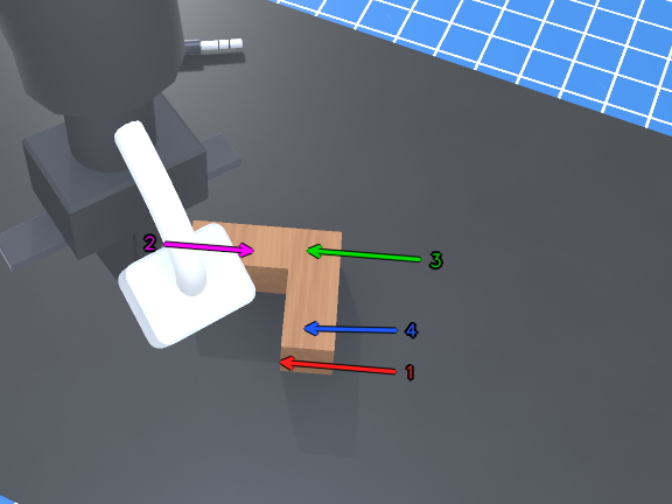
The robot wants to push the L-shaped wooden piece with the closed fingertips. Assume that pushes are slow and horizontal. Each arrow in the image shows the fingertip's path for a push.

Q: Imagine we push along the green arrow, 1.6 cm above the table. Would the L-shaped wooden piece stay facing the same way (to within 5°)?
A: No.
